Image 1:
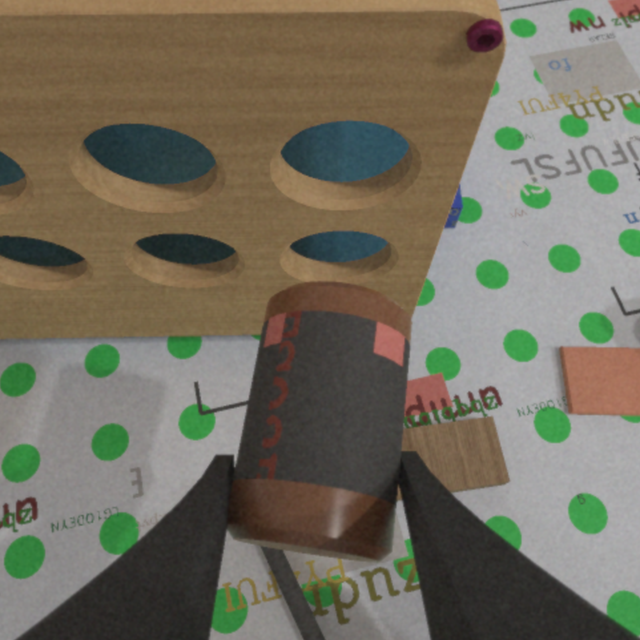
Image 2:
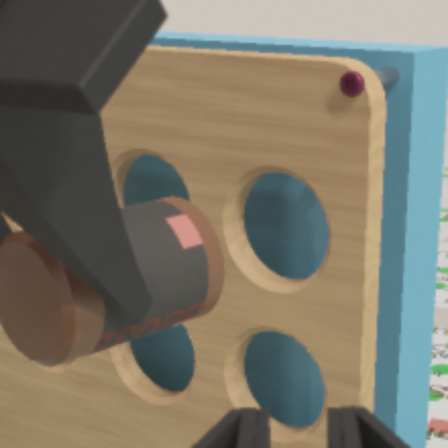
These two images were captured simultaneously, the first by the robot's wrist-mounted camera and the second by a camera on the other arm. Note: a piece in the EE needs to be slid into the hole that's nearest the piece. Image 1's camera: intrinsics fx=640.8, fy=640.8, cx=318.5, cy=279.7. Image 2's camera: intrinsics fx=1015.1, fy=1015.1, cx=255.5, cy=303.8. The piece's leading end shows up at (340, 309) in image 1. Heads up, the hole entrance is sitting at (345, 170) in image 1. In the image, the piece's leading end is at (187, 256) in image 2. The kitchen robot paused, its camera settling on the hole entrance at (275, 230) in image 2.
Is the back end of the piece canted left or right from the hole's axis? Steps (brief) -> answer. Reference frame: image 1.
Leading end at (340, 309)
30 mm back along its center line: (320, 449)
If it were straight, that would be at (345, 451)
The difference has a component of 24.9 px left
At about 5.13 px/mm, that's 24.9 / 5.13 = 4.9 mm
Its back end leans asin(4.9 / 30) = 9° that way, so its leading end points right
Answer: left
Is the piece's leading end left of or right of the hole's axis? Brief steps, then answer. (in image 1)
Leading end at (340, 309), hole at (345, 170)
Gap along the axis ≈ 36.6 mm
Pushed straight in, it lands at (334, 168)
Its miss has a component of 10.5 px left
Scale that way ≈ 4.16 px/mm
Offset = 10.5 / 4.16 = 2.5 mm
Answer: left
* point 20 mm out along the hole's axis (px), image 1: (348, 243)
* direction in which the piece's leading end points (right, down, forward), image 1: [0.14, -0.89, 0.42]
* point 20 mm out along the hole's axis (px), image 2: (233, 246)
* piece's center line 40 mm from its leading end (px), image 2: (56, 293)
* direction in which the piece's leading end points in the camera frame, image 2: [0.69, -0.24, 0.68]
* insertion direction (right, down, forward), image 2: [0.56, -0.27, 0.78]
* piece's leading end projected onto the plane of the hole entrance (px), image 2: (267, 226)
